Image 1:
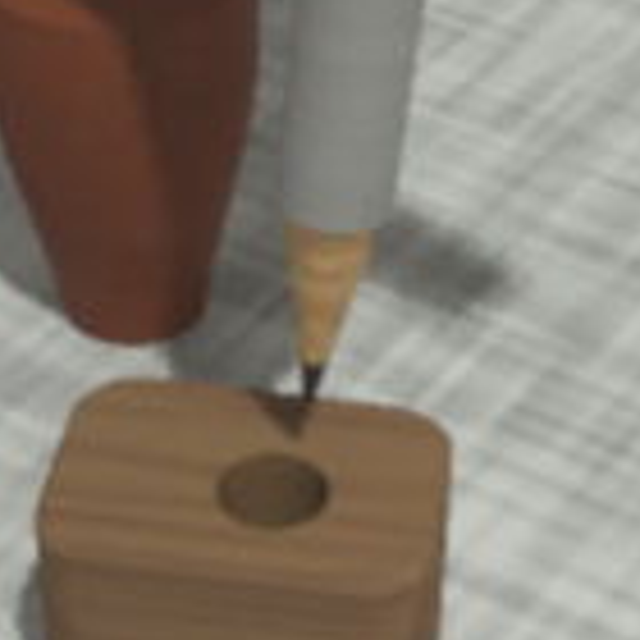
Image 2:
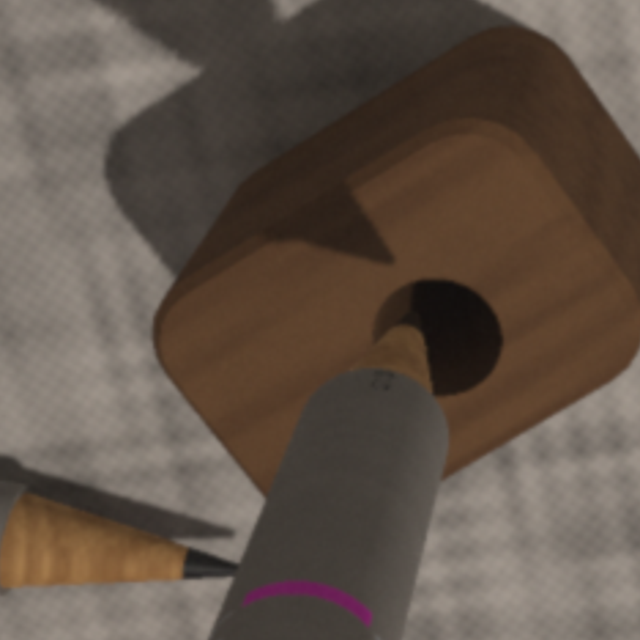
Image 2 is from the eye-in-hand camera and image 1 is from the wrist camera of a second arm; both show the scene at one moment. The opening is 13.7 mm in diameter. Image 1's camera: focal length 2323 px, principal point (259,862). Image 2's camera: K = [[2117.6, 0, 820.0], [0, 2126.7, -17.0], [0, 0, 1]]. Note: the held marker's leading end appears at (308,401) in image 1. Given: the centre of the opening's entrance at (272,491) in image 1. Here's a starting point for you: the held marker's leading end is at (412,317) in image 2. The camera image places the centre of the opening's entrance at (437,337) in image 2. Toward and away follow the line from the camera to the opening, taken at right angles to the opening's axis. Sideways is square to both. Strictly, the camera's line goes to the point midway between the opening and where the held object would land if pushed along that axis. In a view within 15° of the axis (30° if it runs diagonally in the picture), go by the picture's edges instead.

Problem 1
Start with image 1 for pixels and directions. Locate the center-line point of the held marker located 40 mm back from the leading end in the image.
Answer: (347,96)
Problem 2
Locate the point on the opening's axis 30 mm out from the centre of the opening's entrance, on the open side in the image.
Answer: (271,281)
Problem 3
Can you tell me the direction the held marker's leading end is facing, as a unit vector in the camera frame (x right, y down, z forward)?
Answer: [-0.08, 0.64, 0.76]
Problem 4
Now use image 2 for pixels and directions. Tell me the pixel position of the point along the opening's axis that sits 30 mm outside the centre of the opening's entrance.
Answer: (381,487)
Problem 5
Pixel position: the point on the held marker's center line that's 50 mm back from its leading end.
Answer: (331,564)
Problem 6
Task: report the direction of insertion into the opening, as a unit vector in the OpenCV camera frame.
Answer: [0.00, -0.30, 0.96]
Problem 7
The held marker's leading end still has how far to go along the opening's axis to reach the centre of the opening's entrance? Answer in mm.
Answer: 9.1 mm
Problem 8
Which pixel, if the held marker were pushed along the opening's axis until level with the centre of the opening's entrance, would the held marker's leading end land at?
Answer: (428,278)
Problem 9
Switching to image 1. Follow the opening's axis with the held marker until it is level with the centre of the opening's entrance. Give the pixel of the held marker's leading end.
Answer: (307,460)
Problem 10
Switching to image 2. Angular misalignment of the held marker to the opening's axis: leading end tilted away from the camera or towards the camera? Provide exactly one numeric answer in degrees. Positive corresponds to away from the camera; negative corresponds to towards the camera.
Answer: 5
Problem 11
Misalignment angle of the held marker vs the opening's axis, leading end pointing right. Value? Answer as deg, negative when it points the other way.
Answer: -2
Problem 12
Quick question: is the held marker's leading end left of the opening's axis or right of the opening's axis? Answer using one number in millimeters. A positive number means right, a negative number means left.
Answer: -3.1
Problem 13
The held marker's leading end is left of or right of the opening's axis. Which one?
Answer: Left
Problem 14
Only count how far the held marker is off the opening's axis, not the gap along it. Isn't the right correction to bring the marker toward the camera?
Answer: No
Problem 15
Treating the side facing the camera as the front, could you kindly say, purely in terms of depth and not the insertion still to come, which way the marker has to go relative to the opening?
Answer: Toward the back
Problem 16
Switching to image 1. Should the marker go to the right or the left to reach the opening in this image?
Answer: The left
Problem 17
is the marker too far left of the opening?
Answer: no
